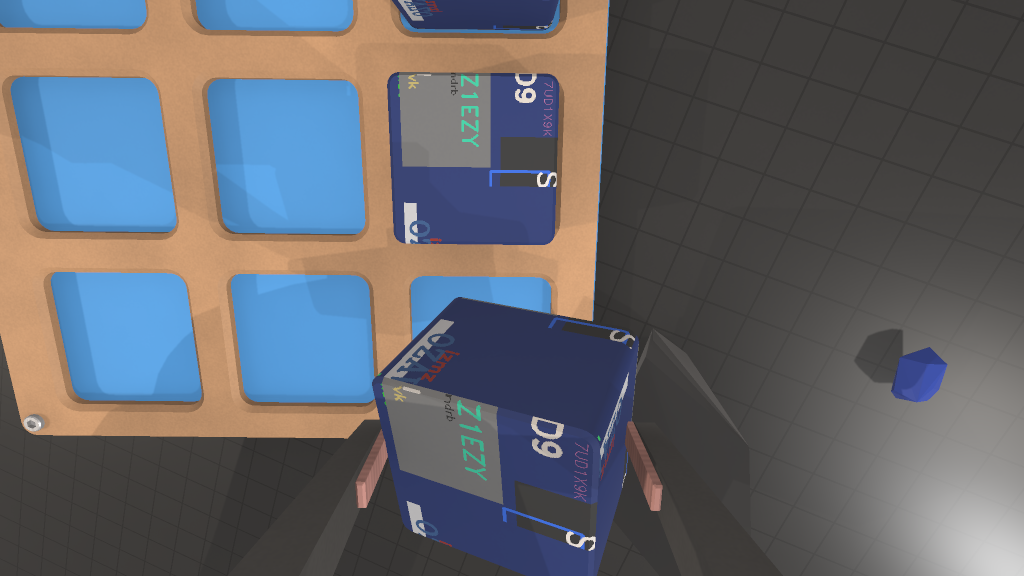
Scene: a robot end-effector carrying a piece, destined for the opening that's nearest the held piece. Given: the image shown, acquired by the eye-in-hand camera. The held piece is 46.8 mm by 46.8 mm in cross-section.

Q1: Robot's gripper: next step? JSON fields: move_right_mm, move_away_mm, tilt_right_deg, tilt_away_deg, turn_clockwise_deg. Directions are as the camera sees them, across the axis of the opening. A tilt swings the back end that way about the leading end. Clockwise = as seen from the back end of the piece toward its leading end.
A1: {"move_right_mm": -18.6, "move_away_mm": 9.6, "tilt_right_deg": 23, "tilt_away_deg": -17, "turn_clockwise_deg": 0}
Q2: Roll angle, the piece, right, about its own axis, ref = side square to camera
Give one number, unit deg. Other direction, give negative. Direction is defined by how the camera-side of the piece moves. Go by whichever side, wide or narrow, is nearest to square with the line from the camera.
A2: -23
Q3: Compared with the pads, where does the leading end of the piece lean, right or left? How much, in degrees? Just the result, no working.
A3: right, 23 degrees
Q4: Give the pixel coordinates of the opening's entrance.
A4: (480, 346)
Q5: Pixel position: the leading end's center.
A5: (541, 387)
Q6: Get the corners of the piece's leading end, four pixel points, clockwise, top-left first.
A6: (455, 297), (636, 330), (623, 474), (470, 430)
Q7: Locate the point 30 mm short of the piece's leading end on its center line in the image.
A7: (491, 475)
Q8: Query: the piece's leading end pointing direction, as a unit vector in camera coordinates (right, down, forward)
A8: [0.39, -0.46, 0.79]
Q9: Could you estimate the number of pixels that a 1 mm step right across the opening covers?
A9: 2.8
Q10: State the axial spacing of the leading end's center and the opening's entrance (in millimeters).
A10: 53.9 mm
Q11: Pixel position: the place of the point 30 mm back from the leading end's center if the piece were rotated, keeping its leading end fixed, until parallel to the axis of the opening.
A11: (549, 452)
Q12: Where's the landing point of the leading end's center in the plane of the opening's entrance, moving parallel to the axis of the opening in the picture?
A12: (533, 322)
